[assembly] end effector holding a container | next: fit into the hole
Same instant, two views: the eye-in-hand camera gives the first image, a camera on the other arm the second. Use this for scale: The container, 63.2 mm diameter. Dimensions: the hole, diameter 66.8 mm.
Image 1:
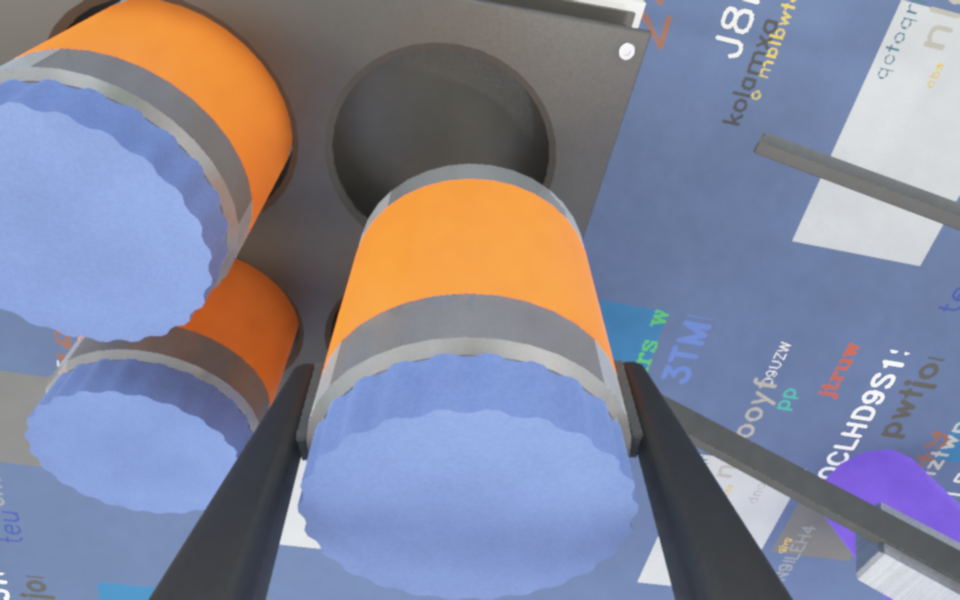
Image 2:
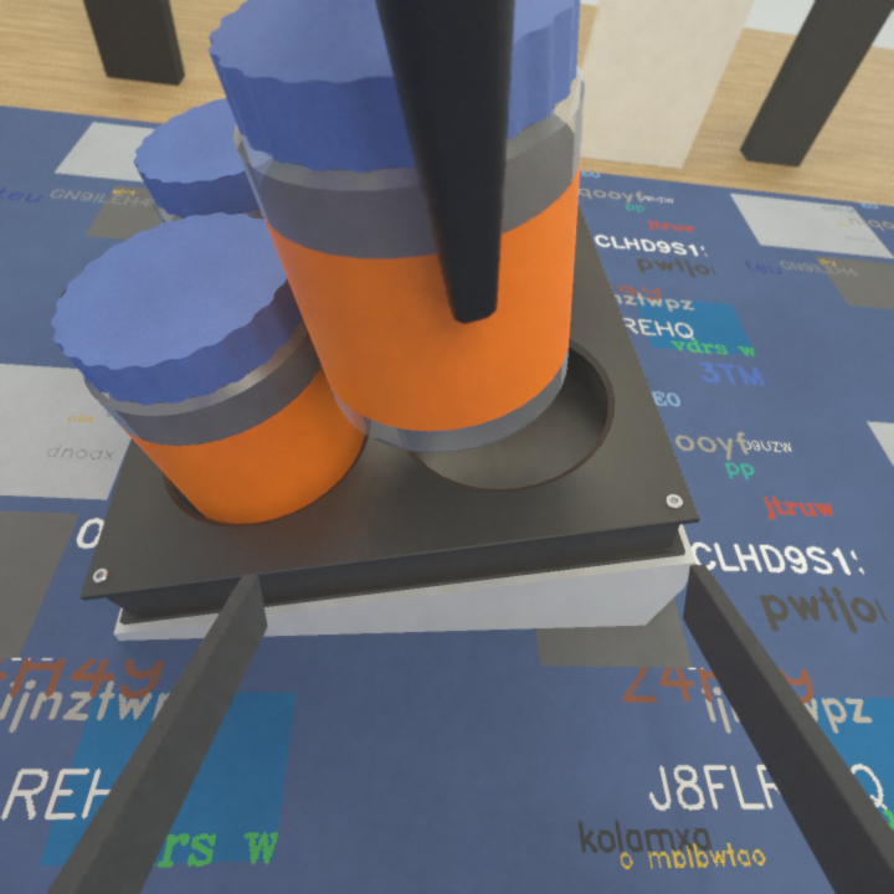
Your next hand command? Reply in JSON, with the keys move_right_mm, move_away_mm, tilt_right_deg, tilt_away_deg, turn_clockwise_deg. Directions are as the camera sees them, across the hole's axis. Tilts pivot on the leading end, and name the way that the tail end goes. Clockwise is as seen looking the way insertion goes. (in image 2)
{"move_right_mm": 14.3, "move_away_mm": 11.7, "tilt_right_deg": -1, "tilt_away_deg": -1, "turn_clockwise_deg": 0}
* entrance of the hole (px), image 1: (441, 162)
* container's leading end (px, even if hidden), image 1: (471, 263)
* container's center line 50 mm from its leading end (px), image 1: (470, 393)
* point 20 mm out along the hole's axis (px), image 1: (438, 195)
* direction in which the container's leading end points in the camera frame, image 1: [0.00, -0.62, 0.78]
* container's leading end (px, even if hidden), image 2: (448, 364)
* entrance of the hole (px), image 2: (502, 400)
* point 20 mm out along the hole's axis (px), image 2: (498, 355)
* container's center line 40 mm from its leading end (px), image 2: (427, 231)
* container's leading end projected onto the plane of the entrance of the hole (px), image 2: (461, 434)
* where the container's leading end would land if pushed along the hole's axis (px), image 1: (471, 208)
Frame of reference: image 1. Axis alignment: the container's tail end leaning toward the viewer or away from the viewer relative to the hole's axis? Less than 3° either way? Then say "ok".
ok
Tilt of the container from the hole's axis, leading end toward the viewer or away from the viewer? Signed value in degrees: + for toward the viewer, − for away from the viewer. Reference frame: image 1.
-1.0
